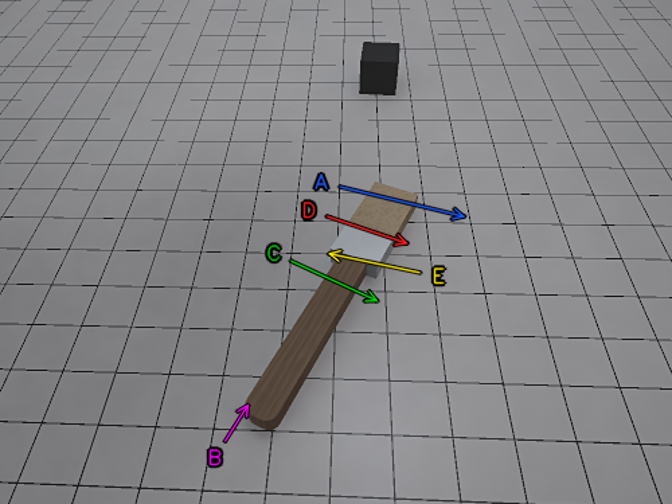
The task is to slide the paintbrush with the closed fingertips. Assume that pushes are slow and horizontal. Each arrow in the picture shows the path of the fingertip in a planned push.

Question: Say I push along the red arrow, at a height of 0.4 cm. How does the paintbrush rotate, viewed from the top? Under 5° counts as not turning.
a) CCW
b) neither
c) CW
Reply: c
